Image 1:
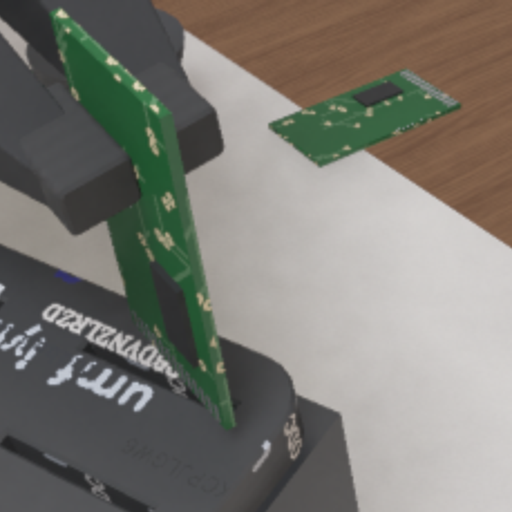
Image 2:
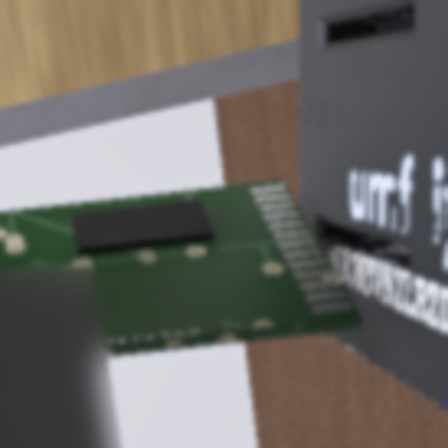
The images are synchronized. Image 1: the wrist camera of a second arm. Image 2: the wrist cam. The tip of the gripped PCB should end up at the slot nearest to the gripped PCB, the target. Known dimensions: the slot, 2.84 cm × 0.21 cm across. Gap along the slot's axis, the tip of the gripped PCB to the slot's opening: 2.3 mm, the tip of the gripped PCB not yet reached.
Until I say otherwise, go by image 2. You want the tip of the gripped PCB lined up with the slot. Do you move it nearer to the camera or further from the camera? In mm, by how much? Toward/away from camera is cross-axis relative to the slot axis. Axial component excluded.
Nearer, 5.2 mm

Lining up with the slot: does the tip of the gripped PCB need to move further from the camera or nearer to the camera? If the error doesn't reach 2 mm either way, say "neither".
Nearer

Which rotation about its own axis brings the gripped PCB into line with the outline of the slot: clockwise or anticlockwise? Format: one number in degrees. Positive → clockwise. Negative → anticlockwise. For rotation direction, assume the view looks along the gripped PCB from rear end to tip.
-22.9

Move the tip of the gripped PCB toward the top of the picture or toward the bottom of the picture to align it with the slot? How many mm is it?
Up, 0.2 mm

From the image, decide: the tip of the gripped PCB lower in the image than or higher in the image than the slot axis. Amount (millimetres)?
Lower, 0.2 mm

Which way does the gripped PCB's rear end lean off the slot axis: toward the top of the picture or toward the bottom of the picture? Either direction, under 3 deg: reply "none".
Down

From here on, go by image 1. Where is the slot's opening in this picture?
[156, 374]

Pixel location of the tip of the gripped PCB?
[182, 373]

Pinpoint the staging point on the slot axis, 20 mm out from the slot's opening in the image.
[122, 281]

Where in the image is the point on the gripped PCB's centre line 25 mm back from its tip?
[151, 242]

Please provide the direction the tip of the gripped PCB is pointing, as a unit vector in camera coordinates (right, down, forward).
[0.14, 0.59, 0.79]

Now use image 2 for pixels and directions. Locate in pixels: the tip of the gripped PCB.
[318, 247]

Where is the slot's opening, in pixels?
[357, 244]

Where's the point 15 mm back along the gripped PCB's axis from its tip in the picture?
[169, 264]

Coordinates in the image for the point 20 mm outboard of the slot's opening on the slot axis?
[149, 251]

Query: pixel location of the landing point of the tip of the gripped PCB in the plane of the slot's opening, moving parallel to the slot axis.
[341, 246]

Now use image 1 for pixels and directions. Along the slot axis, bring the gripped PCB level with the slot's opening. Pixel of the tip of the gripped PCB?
[185, 382]
